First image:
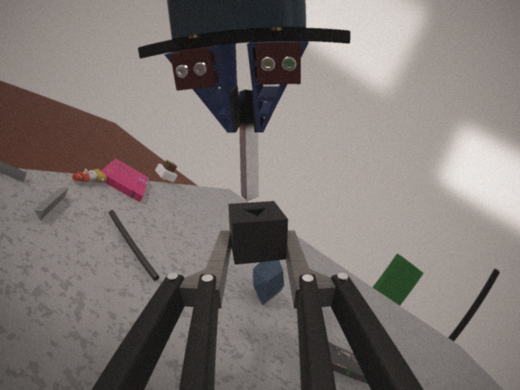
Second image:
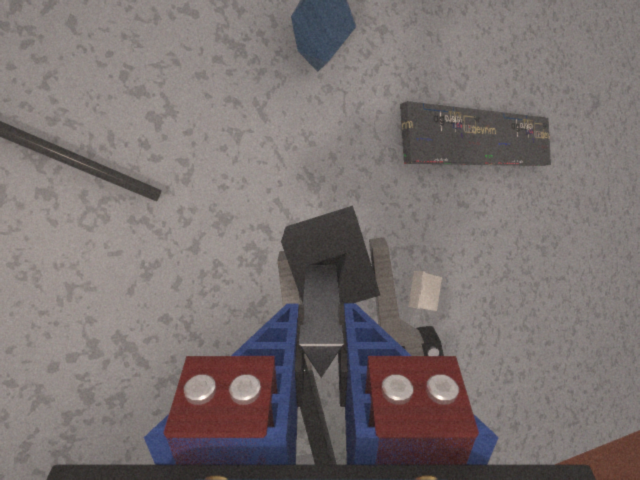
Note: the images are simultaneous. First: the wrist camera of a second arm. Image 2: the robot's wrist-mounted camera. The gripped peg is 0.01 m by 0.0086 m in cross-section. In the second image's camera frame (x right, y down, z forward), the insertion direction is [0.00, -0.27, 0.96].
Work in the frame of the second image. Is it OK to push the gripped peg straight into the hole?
No. Twist the gripped peg 18° counterclockwise, as seen from its rear end. Shift the gripped peg 3.6 mm right and 1.0 mm farther from the camera. Then slide it straight in.
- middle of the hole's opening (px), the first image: (255, 210)
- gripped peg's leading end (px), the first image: (249, 198)
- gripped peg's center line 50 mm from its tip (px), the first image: (247, 104)
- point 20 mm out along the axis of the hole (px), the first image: (255, 174)
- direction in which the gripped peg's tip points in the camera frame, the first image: [0.01, 0.96, 0.30]
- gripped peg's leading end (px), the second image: (321, 272)
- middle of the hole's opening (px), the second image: (331, 268)
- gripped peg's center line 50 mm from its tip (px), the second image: (321, 341)
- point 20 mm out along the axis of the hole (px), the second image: (332, 289)
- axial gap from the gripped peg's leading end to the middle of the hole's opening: 6.8 mm
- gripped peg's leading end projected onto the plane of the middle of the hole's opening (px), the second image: (321, 266)
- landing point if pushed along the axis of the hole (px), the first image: (249, 210)
